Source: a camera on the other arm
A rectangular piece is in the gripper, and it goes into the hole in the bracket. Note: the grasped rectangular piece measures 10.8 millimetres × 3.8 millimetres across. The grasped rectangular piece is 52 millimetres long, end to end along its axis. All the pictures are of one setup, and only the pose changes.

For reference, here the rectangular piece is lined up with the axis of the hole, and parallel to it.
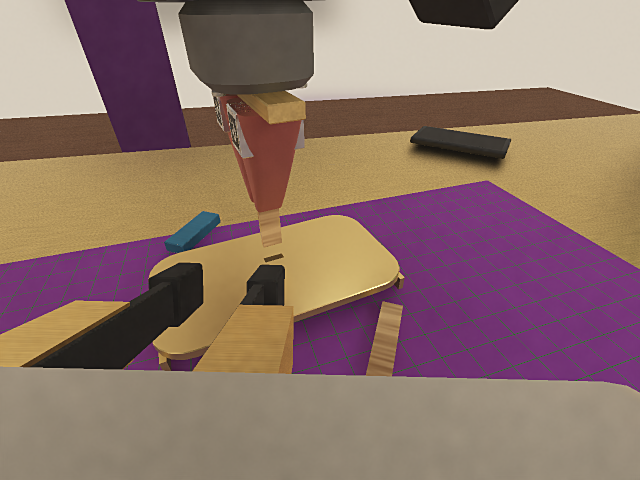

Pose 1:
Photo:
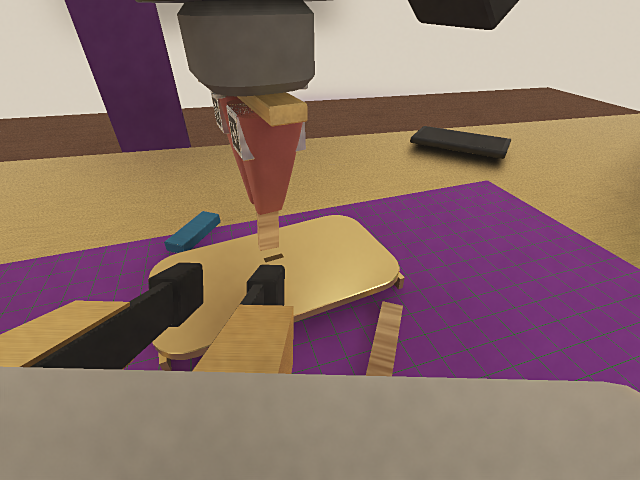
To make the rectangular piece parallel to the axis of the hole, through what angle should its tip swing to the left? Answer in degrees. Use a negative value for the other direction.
-5
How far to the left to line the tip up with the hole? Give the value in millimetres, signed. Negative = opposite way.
-2.2
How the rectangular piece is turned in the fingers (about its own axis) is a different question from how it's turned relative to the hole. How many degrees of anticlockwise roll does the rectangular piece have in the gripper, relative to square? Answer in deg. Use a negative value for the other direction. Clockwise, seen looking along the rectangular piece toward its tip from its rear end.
0
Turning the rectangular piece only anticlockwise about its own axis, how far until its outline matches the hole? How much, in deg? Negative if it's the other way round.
-1
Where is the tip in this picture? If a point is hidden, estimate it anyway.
(268, 247)
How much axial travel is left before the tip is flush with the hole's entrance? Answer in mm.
10.3 mm

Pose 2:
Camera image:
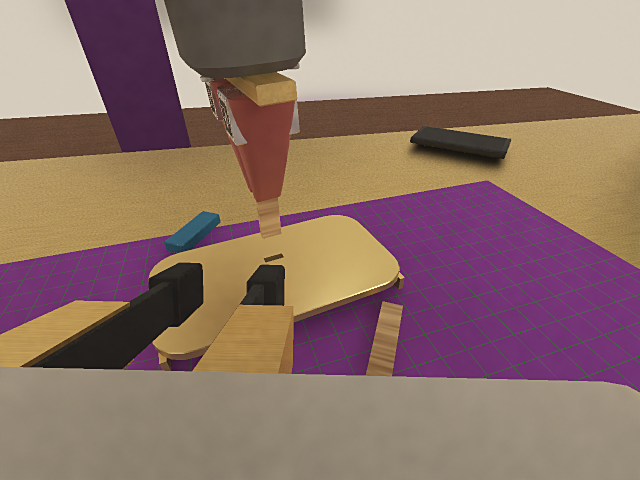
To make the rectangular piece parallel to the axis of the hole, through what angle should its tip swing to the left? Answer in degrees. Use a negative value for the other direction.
0
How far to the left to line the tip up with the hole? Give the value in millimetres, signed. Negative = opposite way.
0.1
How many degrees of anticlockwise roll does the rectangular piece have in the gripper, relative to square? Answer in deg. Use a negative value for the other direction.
0
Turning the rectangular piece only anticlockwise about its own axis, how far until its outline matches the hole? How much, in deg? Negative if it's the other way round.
0
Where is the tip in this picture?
(271, 234)
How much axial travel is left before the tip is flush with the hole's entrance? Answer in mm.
16.5 mm

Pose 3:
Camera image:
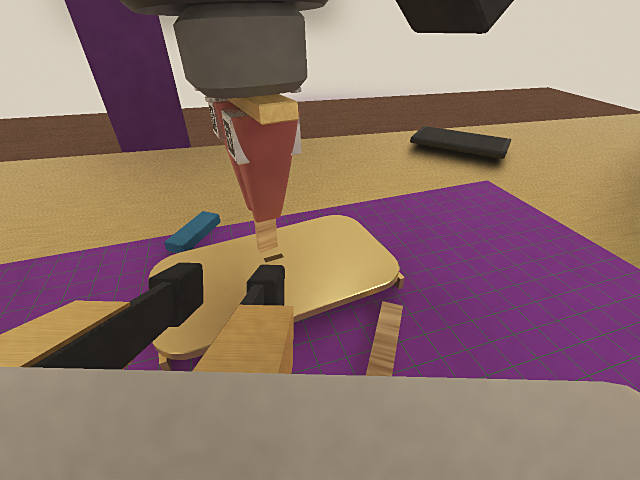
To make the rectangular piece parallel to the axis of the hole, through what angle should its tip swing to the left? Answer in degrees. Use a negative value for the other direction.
-1
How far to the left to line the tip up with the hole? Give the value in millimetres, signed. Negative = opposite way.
-2.7
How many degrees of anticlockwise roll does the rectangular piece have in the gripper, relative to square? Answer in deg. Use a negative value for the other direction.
6
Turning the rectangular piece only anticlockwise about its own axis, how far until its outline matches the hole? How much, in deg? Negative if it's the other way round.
-6
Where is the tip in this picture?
(267, 248)
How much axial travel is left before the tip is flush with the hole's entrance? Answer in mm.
8.0 mm
